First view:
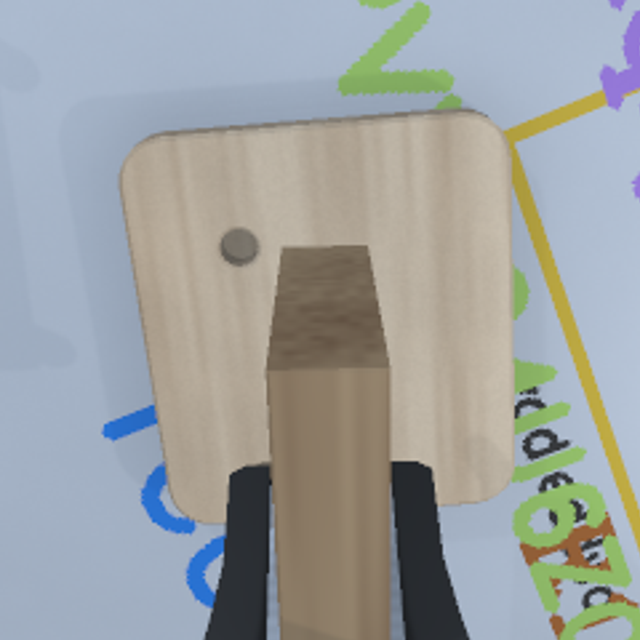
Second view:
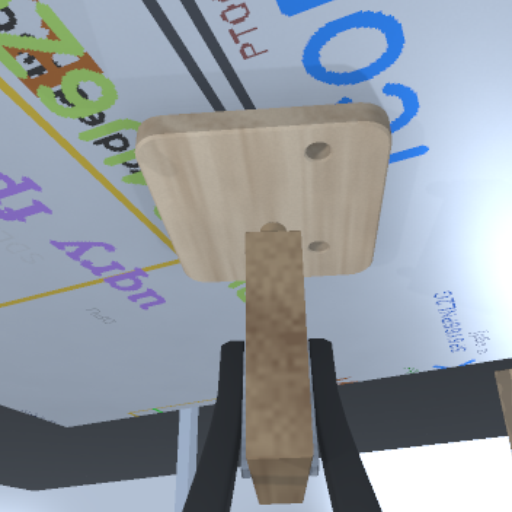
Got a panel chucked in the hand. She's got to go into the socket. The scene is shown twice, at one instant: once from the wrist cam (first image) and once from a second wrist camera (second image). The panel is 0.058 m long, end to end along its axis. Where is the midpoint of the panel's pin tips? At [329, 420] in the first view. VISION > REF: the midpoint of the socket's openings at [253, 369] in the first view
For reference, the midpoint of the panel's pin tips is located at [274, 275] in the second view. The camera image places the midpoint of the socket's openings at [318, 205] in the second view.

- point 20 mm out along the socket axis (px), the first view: [246, 411]
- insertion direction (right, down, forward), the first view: [-0.03, -0.39, 0.92]
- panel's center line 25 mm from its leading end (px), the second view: [276, 356]
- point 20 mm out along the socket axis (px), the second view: [322, 261]
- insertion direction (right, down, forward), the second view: [-0.04, -0.89, 0.45]
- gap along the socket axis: 24 mm
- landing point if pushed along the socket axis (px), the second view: [272, 206]
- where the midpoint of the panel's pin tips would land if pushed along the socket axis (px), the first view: [328, 368]
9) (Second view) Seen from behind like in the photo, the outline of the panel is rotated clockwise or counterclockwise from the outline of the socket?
clockwise
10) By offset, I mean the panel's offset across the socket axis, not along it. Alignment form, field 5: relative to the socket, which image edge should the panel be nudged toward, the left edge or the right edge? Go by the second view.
Right edge
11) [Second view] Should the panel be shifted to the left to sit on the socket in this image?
No
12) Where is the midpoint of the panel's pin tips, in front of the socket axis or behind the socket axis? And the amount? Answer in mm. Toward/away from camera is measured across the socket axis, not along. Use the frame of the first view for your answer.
1 mm in front
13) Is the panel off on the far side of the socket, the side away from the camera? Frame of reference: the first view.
No
